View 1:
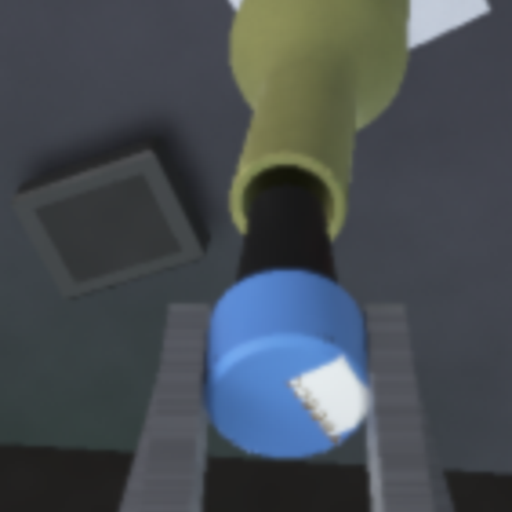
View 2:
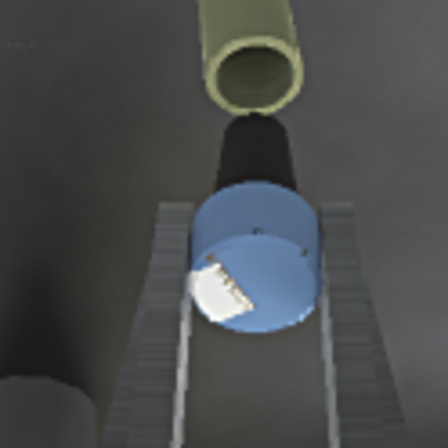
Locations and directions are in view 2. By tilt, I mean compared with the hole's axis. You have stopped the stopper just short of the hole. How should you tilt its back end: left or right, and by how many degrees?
Right, 5°
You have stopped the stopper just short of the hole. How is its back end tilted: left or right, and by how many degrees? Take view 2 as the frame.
Left, 5°
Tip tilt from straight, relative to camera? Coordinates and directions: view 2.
6° away from the camera.
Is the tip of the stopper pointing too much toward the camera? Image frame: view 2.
No
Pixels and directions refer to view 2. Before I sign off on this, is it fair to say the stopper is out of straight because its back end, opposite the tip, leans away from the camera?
No
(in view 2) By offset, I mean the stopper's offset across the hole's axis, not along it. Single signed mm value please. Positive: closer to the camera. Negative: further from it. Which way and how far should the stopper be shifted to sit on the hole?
5
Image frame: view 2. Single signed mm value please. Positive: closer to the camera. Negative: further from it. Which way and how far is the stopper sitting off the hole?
-5
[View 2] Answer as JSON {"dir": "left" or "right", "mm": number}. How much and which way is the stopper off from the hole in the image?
{"dir": "left", "mm": 2}
